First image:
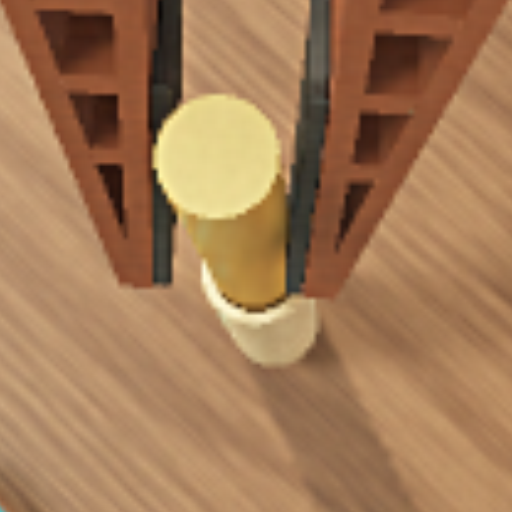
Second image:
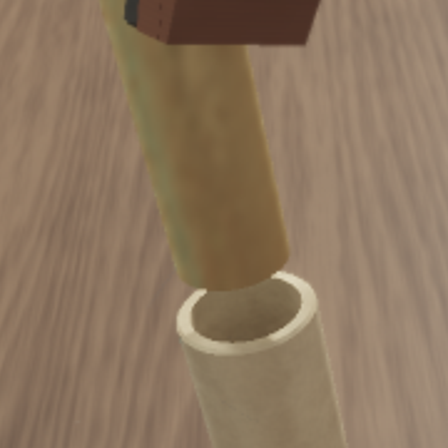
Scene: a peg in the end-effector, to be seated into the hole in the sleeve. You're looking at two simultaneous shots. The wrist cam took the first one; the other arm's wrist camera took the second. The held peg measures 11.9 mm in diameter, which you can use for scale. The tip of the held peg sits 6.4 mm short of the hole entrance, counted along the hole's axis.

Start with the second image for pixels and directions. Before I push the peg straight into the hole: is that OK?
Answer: Yes. It's lined up and straight, so push it straight in.
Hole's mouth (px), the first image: (255, 269)
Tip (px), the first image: (253, 261)
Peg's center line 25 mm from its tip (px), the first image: (241, 228)
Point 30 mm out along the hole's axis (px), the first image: (242, 231)
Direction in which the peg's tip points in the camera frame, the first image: [0.05, 0.14, 0.99]
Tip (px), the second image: (233, 258)
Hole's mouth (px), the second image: (245, 308)
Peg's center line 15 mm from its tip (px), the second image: (200, 127)
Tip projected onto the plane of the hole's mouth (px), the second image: (246, 308)
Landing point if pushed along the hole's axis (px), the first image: (255, 269)
